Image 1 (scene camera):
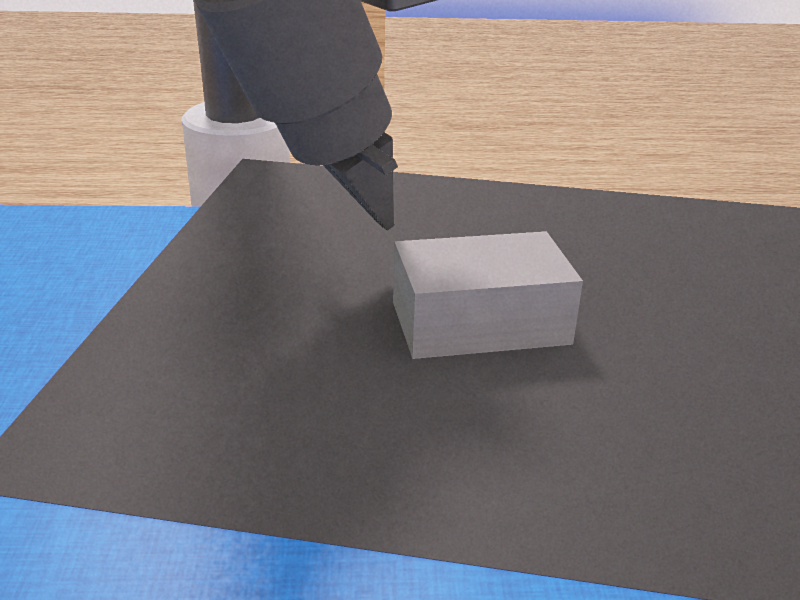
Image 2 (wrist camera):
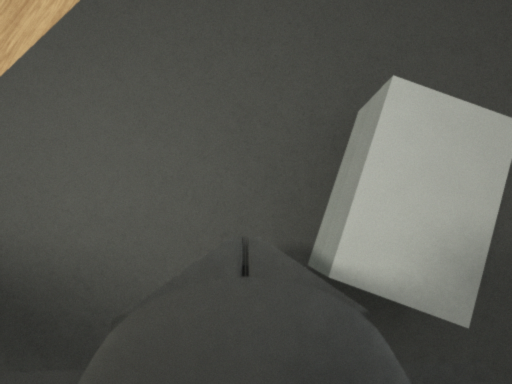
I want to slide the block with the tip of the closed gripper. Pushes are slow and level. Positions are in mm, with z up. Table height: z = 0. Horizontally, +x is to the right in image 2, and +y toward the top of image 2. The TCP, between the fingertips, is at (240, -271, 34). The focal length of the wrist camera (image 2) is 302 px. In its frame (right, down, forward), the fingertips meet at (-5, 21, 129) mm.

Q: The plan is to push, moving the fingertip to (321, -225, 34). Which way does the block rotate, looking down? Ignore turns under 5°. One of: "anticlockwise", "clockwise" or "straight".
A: clockwise

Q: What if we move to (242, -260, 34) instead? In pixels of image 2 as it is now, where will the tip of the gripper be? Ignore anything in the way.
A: (251, 216)
